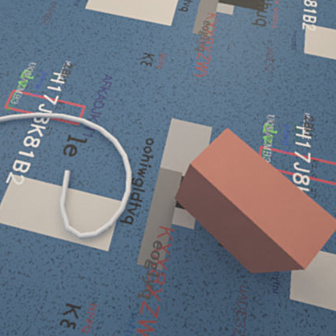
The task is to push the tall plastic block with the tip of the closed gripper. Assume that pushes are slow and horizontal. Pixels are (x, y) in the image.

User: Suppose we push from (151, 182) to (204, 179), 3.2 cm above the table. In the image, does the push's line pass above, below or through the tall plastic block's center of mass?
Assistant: Above it

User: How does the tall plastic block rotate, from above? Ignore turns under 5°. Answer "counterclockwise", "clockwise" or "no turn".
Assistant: clockwise
